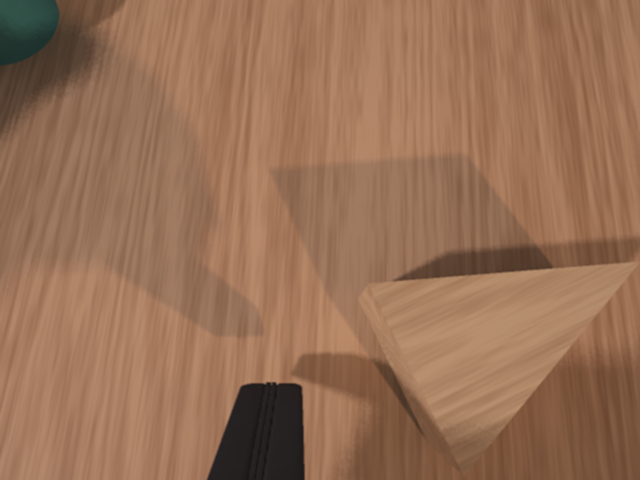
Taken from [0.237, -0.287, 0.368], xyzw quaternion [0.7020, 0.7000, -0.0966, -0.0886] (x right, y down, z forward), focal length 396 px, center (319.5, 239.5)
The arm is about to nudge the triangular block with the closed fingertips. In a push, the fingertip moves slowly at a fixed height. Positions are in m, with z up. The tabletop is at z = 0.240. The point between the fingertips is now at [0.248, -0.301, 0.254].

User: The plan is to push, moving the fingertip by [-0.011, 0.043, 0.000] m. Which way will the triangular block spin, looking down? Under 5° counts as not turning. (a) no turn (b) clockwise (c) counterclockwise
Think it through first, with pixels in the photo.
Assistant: The push goes from [272, 390] to [428, 348].
In the photo, it goes mostly right.
The center of mass is at [468, 336].
The push's line passes through the center of mass.
Pushing right, through the center of mass, slides it with almost no turn.
Answer: a

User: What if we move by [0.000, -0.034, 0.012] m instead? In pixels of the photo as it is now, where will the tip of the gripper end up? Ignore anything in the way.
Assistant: [124, 395]
